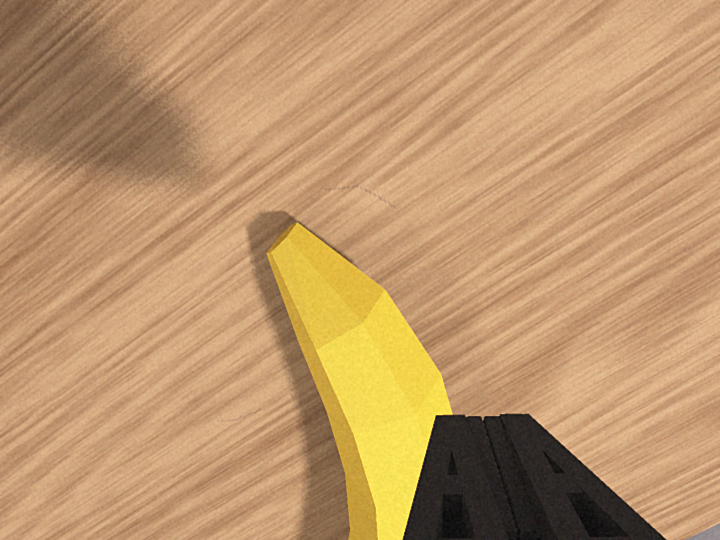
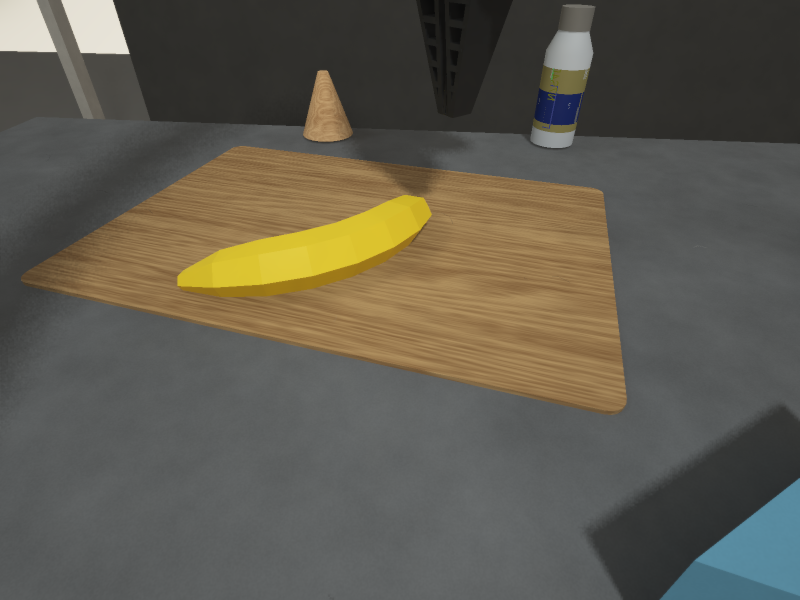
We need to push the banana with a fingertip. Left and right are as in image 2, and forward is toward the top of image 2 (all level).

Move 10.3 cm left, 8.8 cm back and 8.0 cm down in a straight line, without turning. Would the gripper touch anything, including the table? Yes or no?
Yes
